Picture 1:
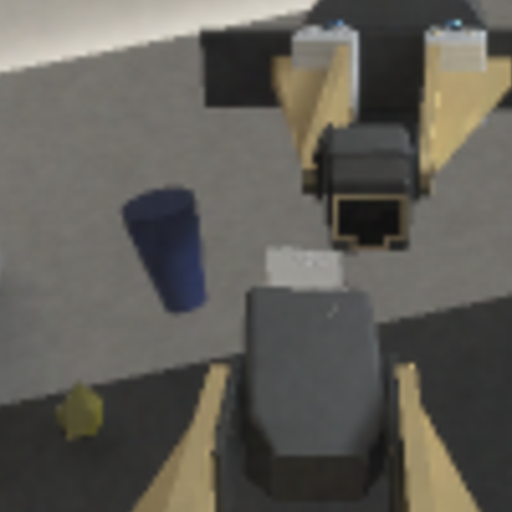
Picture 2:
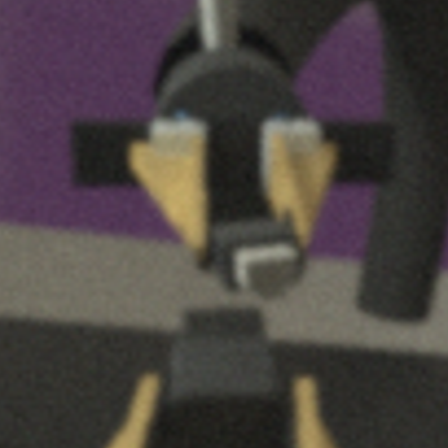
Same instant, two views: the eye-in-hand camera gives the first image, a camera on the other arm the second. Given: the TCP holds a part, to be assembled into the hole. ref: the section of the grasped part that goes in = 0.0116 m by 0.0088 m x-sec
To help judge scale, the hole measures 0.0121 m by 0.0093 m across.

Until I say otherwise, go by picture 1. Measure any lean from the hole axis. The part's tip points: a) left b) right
a
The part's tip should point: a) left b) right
b
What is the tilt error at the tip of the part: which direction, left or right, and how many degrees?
Left, 5°
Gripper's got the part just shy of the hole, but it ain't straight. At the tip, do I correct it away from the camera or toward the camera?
Away
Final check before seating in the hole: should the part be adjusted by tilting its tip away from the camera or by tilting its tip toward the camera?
It should be adjusted by tilting its tip 12° away from the camera.
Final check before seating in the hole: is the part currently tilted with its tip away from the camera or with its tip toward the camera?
It is tilted with its tip 12° toward the camera.
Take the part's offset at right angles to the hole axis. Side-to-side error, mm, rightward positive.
-11 mm
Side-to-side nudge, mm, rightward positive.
11 mm
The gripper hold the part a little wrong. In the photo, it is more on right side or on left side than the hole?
Left side
